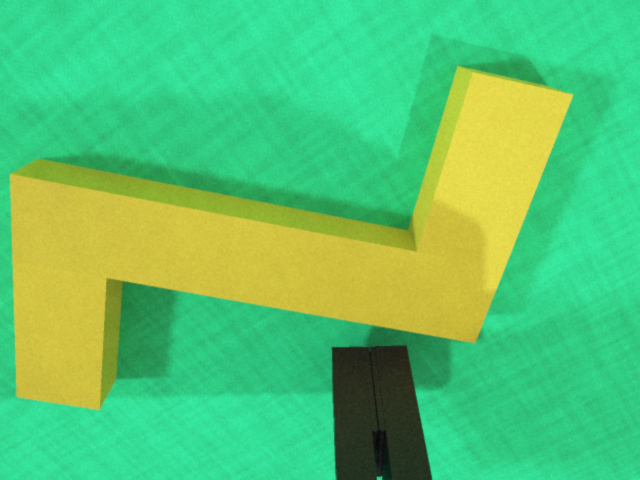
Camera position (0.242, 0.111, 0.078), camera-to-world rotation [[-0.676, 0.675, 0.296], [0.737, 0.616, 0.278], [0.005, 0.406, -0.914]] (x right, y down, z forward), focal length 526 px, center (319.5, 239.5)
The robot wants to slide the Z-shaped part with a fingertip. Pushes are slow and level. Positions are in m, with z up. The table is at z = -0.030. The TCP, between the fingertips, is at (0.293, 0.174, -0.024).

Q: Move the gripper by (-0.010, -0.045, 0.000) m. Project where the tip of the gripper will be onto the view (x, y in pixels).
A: (250, 225)

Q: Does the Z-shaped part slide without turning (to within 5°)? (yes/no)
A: no

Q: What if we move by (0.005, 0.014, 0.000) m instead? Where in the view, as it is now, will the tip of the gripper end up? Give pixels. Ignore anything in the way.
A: (393, 412)

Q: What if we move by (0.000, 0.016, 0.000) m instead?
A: (412, 404)
